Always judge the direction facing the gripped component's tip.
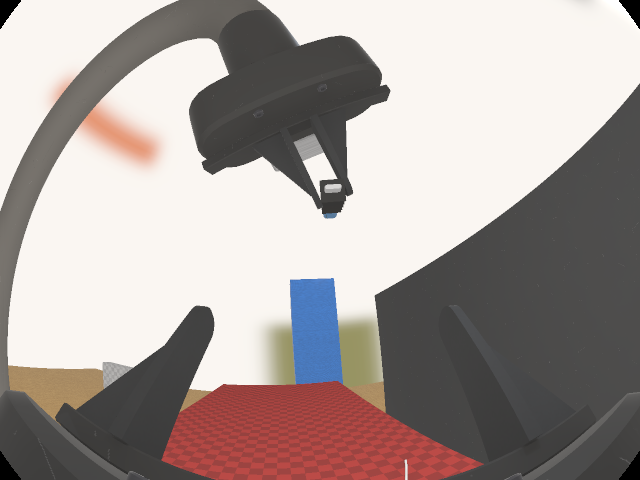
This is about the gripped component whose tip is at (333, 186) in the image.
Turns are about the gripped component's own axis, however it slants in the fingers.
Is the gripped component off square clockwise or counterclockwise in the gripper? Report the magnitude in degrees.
clockwise, 19 deg
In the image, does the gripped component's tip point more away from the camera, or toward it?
toward
